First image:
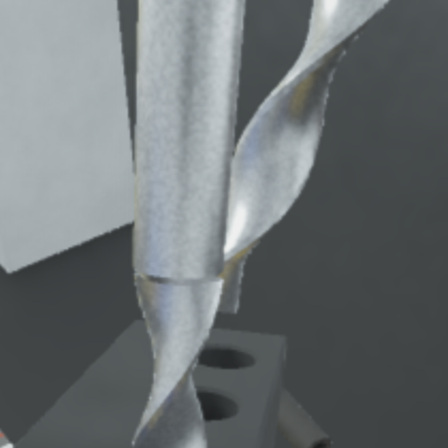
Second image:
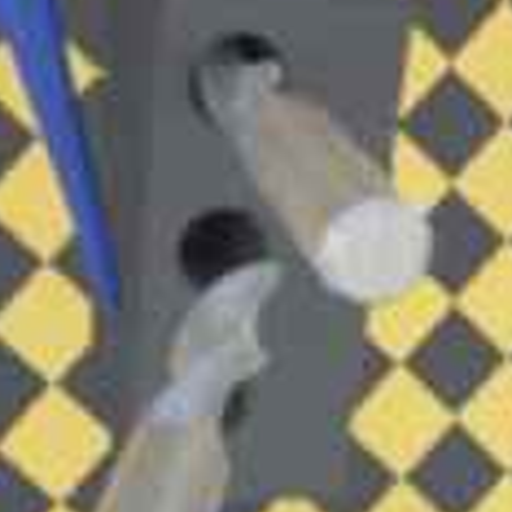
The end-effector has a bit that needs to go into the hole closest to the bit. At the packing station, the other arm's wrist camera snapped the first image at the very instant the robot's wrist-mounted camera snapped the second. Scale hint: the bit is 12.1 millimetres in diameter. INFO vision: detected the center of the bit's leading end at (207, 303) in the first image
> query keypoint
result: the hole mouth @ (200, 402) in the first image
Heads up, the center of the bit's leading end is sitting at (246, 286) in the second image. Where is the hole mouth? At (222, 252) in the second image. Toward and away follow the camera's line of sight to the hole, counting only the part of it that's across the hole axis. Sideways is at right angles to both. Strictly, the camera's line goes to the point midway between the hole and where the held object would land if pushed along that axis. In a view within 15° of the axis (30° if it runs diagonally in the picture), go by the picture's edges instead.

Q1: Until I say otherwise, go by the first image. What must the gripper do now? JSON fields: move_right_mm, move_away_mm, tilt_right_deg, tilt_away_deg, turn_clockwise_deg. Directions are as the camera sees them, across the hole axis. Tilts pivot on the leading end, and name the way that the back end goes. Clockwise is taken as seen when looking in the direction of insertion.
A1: {"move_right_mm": 0.0, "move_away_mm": 2.0, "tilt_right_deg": -20, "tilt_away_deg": 2, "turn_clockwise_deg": 0}
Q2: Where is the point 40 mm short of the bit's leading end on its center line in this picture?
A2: (319, 58)
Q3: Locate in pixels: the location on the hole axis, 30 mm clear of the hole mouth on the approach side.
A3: (212, 239)
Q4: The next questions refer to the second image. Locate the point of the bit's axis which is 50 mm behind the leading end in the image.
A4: (183, 445)
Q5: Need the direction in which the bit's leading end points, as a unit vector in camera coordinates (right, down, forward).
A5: [0.22, -0.49, 0.84]
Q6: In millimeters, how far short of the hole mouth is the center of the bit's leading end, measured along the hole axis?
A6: 19.6 mm
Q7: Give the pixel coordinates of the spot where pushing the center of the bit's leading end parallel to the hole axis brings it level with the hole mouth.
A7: (221, 240)
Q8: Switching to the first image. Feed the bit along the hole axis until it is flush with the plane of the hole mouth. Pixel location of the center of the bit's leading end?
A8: (200, 406)
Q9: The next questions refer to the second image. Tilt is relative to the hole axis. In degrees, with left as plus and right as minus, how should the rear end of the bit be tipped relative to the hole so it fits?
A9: -18°
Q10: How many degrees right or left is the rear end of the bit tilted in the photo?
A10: 18° left.
